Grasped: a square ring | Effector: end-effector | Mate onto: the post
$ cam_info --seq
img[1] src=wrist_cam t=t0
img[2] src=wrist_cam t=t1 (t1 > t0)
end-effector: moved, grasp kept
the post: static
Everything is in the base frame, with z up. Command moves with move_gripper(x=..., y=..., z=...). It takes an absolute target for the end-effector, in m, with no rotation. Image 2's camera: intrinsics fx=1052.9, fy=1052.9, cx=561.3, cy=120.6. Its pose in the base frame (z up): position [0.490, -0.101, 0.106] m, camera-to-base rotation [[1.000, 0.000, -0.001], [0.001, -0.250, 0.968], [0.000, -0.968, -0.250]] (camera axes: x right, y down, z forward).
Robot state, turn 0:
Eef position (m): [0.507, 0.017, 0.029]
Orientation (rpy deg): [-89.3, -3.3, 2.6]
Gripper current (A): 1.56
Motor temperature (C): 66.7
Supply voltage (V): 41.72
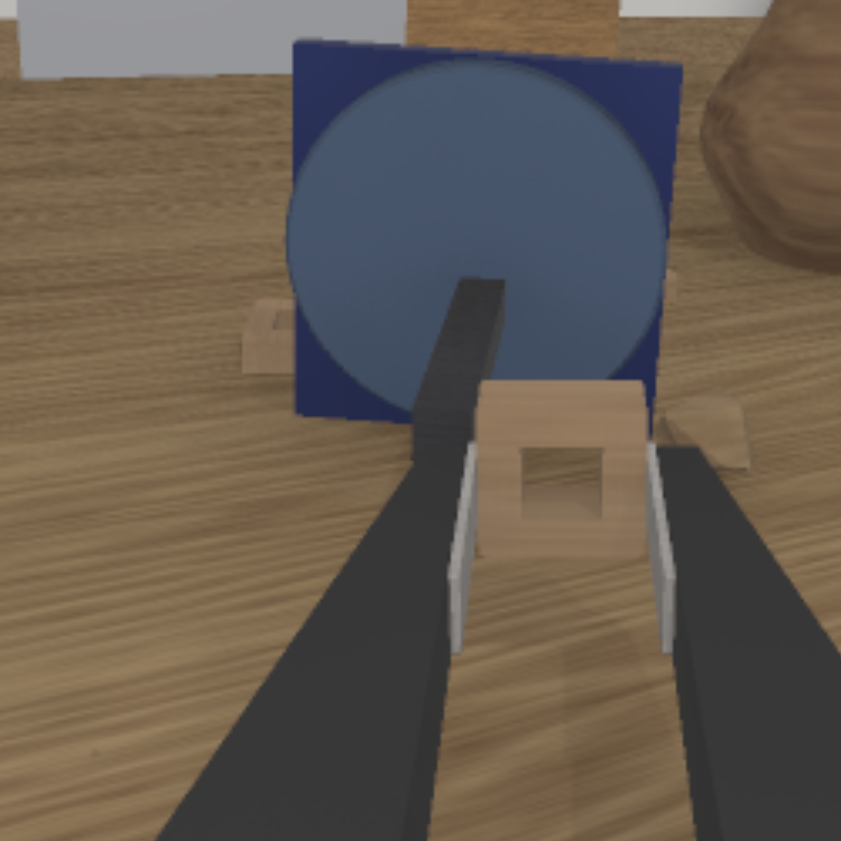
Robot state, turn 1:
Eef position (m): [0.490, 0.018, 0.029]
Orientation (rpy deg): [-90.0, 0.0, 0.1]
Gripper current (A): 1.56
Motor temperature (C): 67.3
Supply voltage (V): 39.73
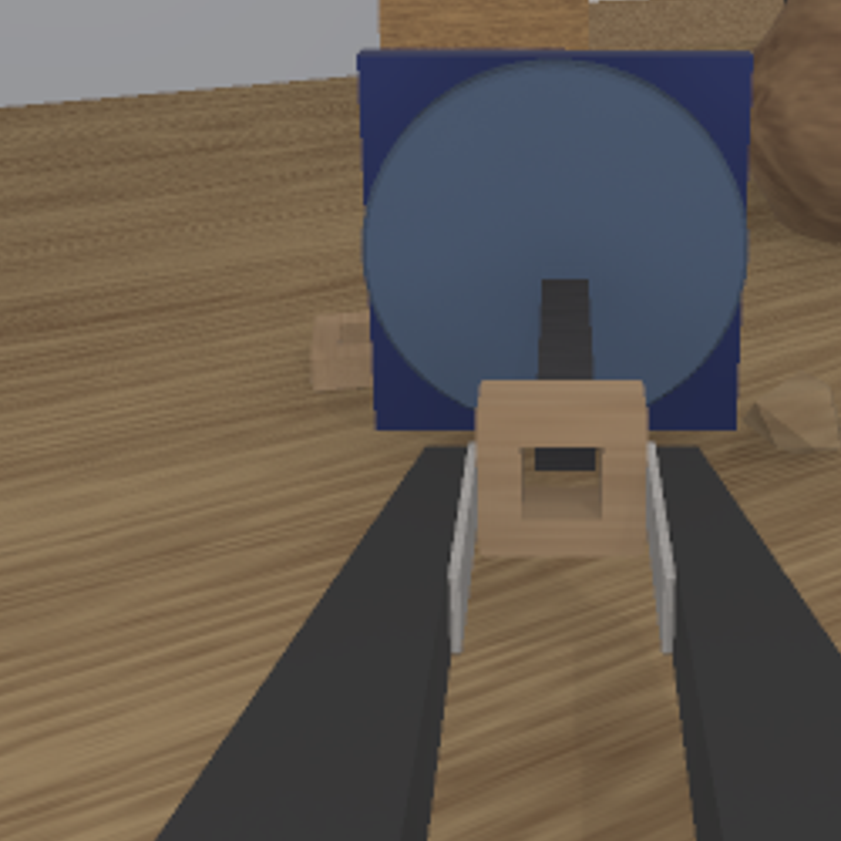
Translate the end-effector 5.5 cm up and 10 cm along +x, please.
move_gripper(x=0.590, y=0.018, z=0.084)
